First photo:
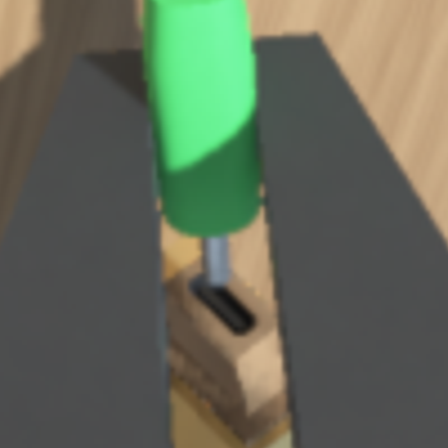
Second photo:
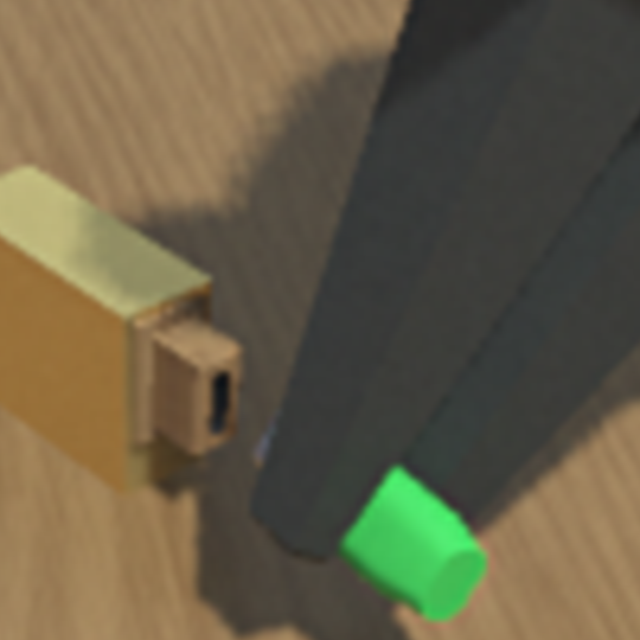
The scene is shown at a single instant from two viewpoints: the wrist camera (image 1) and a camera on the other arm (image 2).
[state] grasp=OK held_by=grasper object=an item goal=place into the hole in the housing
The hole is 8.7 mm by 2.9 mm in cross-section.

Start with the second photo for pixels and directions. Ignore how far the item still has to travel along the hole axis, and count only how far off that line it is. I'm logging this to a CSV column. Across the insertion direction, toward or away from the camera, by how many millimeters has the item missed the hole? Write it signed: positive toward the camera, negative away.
0.9

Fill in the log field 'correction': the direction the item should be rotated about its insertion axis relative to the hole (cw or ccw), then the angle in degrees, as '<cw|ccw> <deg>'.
ccw 33.7

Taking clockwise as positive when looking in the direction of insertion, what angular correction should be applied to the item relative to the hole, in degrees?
-33.7°

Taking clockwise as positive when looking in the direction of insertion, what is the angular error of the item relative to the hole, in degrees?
33.7°

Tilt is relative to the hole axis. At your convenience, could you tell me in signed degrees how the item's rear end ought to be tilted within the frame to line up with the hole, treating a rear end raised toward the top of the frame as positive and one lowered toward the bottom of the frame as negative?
+5.1°

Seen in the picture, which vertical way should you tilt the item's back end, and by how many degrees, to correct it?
Up, 5.1°

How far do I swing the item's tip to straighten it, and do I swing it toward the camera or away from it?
5.0°, toward the camera

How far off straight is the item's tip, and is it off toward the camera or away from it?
5.0°, away from the camera

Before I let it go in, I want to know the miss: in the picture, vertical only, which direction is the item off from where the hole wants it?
Up

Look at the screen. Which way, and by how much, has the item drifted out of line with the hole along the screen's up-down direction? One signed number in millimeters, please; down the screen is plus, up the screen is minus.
-0.9 mm
